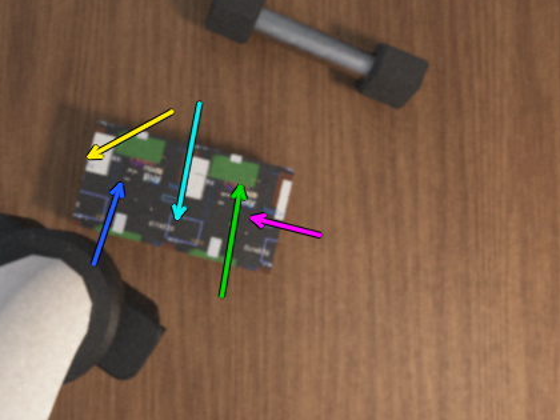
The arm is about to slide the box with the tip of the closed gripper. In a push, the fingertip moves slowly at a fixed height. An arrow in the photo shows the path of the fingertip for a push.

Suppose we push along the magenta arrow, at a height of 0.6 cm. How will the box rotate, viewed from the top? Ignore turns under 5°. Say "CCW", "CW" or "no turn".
no turn
